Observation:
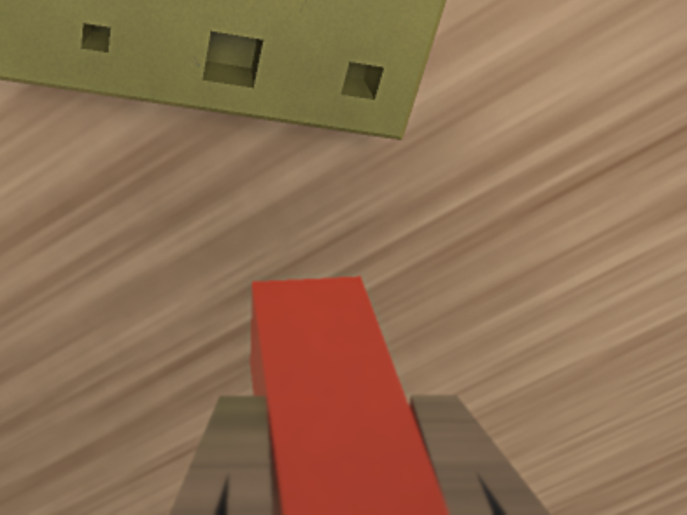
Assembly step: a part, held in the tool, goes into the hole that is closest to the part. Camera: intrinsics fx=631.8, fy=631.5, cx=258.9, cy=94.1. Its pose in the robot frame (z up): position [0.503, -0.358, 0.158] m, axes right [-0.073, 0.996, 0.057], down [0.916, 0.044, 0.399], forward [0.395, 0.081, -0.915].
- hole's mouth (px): (232, 60)
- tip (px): (303, 321)
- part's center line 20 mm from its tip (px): (342, 491)
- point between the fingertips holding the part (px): (337, 414)
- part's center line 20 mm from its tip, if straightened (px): (332, 490)
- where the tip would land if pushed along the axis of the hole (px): (260, 58)

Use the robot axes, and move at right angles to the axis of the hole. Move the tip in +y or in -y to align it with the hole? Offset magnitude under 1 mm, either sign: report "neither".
-y

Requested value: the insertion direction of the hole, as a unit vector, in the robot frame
[0.00, 0.00, -1.00]

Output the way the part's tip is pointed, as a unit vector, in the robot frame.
[0.00, -0.05, -1.00]

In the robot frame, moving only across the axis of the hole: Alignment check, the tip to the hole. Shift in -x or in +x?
+x

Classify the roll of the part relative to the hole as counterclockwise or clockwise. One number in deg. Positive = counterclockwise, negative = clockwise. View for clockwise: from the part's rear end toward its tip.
10

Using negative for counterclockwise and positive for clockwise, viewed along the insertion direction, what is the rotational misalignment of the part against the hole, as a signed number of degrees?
-10°
